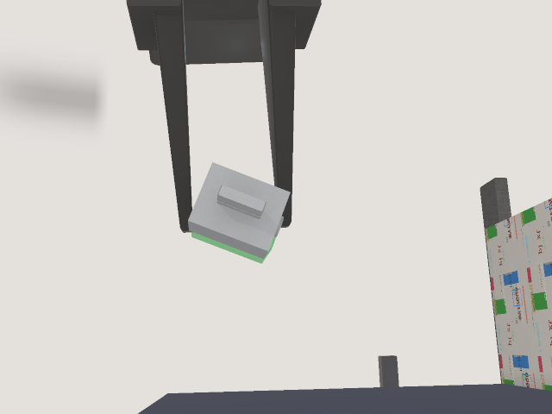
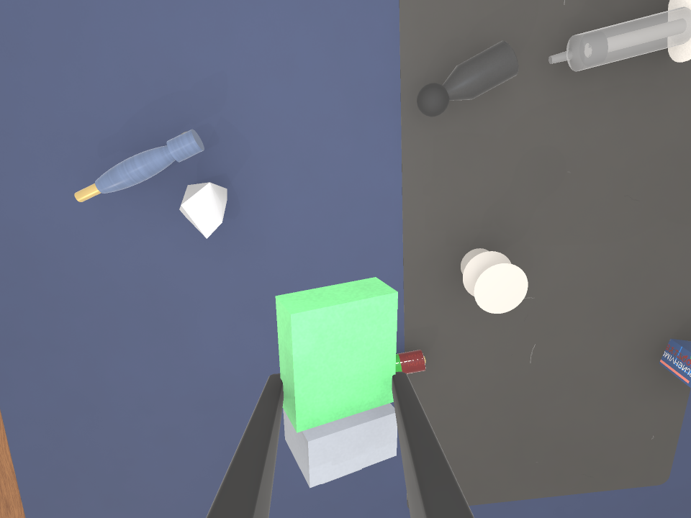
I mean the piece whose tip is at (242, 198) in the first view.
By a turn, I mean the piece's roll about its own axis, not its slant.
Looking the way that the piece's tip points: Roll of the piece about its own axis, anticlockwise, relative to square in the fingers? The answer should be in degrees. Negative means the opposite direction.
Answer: 24
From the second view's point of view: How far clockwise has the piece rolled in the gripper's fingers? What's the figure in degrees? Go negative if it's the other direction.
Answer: -24
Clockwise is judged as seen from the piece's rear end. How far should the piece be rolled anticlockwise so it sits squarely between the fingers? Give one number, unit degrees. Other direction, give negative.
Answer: -24
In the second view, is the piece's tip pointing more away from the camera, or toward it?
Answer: away
